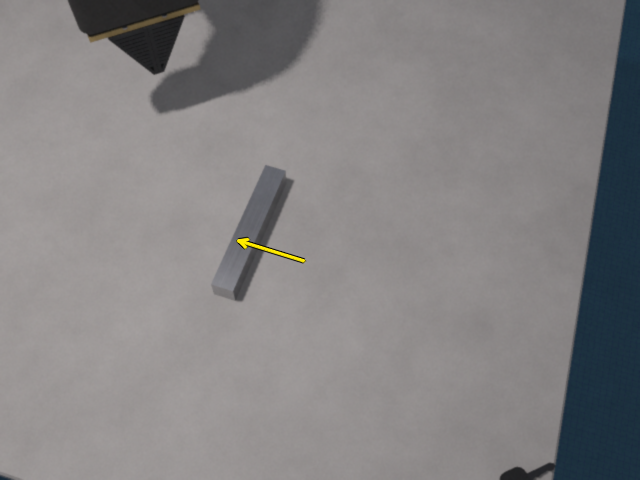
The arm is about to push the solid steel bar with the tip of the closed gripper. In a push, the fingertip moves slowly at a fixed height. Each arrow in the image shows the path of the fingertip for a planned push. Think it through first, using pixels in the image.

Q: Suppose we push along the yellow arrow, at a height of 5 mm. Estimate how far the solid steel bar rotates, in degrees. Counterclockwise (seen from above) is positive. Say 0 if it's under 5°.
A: Center of mass: (250, 230)
Path: (303, 260) to (238, 240)
Looking along the push, its line passes 11 mm left of the center of mass.
Pushing on the left turns it clockwise.
Answer: -27
